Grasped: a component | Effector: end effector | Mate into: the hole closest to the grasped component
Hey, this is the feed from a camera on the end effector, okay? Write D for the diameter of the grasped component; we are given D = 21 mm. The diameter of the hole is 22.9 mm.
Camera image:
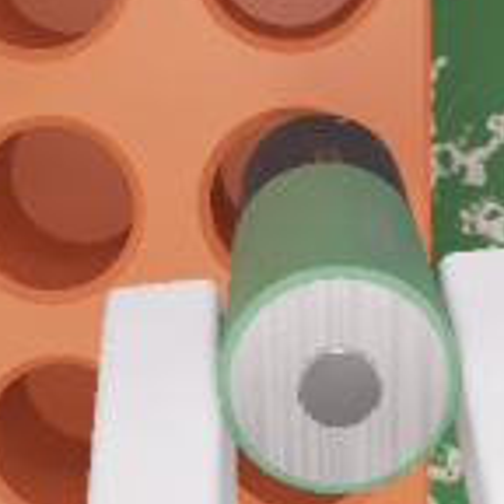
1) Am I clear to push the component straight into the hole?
Not yet. Tilt the component's tail end 3.7° up in the image, pivoting on its tip. Shift the component 3.4 mm left and 2.4 mm down in the image. Then slide it straight in.

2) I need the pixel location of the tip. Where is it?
x=321, y=192

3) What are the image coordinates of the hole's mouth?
x=295, y=203

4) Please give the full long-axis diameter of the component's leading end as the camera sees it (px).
161 px

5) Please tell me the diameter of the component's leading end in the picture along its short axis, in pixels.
155 px

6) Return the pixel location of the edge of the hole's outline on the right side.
x=381, y=203

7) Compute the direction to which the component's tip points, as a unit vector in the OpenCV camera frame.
[-0.02, -0.38, 0.93]

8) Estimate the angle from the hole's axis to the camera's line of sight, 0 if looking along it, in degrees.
10.3°

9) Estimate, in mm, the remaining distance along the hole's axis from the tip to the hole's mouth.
Unclear from nearly end-on: probably 0 to 14 mm. A look from the side would settle it.

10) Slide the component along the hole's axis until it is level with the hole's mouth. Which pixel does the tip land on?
x=320, y=186

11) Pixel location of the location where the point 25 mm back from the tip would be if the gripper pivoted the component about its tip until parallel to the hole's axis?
x=325, y=229
